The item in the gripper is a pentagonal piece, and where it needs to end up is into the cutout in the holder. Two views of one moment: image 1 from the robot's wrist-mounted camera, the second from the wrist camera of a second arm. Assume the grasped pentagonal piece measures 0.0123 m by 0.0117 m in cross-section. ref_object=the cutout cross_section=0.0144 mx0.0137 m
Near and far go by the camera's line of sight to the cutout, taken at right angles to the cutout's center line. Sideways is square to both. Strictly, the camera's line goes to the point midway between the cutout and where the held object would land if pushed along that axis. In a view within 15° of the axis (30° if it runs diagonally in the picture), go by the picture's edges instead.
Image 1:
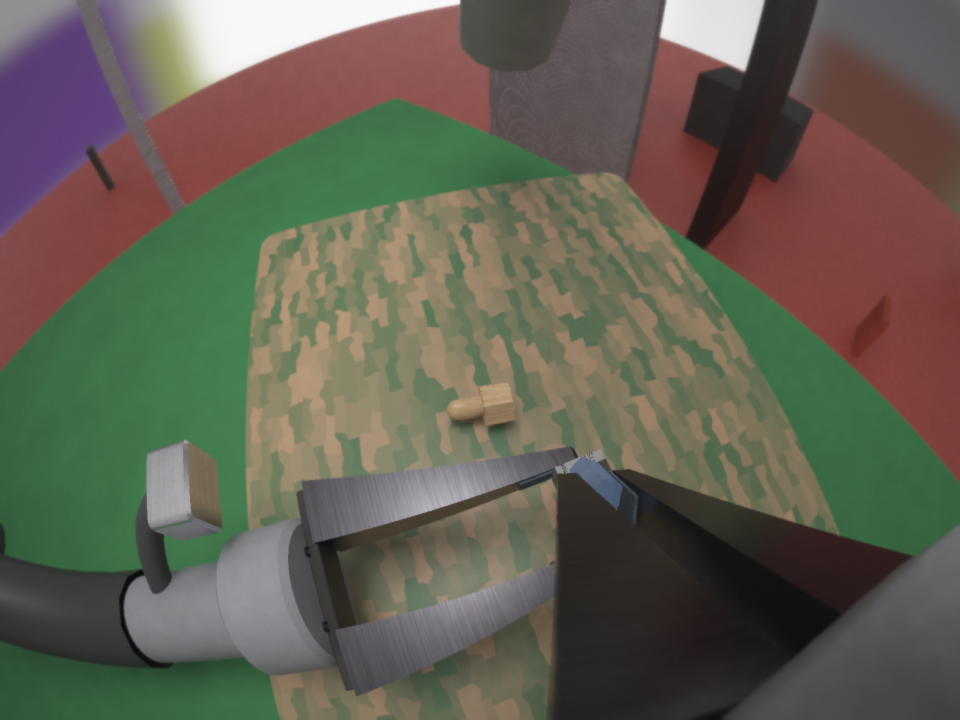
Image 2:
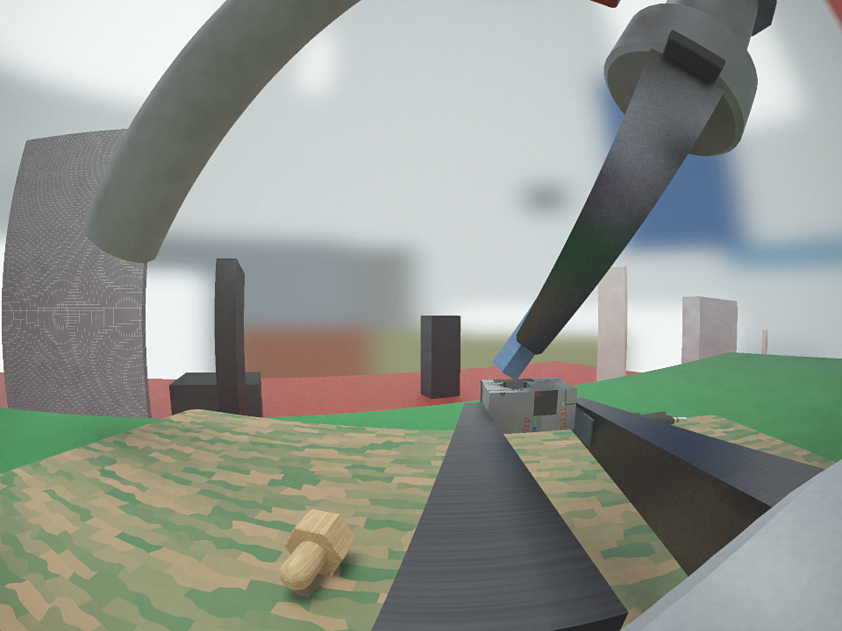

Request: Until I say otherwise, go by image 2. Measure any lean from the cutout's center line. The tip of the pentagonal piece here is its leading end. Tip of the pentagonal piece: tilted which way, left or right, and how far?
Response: 34° to the left

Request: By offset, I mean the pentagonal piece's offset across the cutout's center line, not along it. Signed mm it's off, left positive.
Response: 4.5 mm

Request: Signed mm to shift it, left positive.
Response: -4.5 mm

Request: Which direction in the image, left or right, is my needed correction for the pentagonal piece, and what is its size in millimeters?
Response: Right, 4.5 mm

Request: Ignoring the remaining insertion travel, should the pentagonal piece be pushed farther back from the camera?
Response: Yes.
